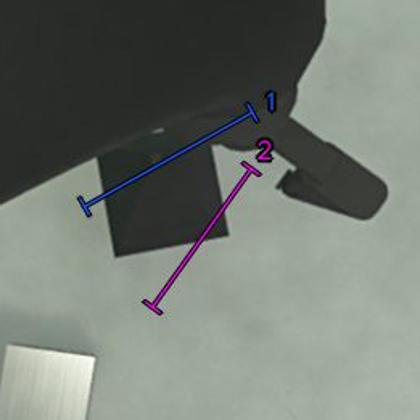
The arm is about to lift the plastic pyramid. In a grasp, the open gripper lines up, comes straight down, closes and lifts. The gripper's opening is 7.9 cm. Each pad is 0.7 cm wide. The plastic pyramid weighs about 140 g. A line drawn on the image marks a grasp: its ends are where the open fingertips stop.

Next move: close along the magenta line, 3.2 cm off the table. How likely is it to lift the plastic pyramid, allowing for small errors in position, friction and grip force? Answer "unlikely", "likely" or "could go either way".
unlikely
